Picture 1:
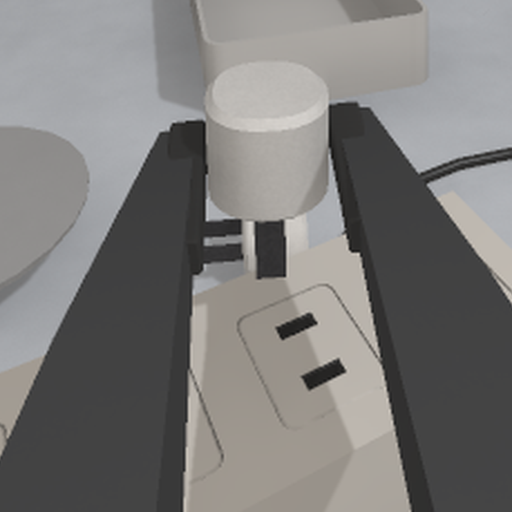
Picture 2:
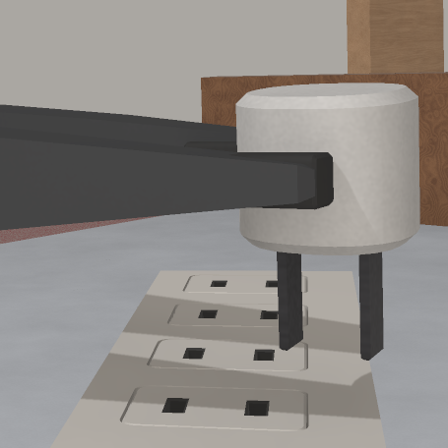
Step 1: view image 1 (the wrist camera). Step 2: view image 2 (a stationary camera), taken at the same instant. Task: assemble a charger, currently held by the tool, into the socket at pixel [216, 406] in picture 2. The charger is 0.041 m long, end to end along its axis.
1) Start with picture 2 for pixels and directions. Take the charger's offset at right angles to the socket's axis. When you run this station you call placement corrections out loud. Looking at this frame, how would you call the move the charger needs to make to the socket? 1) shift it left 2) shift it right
1
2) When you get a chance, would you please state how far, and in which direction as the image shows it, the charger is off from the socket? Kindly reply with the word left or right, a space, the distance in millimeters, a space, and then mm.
right 18 mm
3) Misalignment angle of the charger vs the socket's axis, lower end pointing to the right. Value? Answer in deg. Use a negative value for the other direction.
0
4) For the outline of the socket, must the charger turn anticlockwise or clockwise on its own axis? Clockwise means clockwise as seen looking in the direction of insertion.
anticlockwise
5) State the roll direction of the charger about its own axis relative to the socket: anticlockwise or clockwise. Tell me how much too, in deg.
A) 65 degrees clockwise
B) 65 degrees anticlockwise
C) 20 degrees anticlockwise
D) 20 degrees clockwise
D
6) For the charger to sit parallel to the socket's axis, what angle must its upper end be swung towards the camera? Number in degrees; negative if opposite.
-2
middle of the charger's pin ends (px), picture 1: [269, 254]
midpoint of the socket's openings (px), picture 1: [309, 349]
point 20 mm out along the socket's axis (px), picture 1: [305, 267]
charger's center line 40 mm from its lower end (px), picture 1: [266, 91]
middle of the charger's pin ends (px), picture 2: [331, 350]
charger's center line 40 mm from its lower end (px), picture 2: [325, 94]
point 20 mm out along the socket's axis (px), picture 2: [212, 283]
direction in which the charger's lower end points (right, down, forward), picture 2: [0.06, 0.99, 0.13]
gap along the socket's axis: 9 mm
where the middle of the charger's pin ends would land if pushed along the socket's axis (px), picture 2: [332, 409]
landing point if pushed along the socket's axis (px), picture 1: [271, 289]
